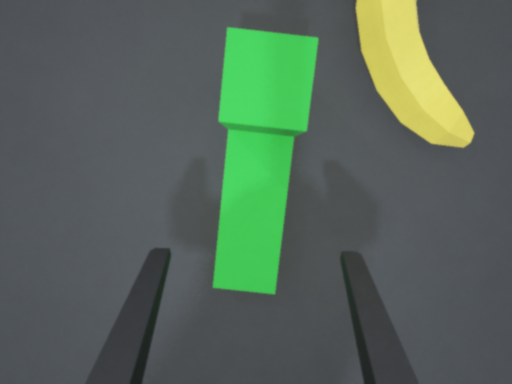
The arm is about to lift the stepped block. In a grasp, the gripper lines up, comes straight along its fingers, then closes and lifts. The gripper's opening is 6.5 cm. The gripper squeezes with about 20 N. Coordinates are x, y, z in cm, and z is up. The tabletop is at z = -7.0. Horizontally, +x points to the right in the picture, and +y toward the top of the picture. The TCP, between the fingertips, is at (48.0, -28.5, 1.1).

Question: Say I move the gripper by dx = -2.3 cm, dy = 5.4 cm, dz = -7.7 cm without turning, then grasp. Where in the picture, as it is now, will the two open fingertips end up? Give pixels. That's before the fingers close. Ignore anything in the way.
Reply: (162, 124) and (272, 126)

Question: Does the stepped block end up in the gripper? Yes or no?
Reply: No

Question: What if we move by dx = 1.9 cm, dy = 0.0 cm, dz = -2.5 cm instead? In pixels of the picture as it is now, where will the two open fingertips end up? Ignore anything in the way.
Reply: (225, 235) and (368, 237)

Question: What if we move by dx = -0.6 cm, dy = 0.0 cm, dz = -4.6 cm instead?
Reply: (181, 225) and (306, 227)

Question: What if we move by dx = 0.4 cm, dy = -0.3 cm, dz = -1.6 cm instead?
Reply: (189, 248) and (340, 250)

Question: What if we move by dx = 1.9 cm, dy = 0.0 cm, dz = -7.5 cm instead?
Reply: (234, 214) and (341, 216)

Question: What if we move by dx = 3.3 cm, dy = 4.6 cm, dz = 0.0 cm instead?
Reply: (257, 129) and (435, 133)

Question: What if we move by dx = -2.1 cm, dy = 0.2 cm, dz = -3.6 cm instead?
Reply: (147, 226) and (280, 228)

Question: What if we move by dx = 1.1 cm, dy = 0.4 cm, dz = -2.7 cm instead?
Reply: (208, 226) and (349, 229)
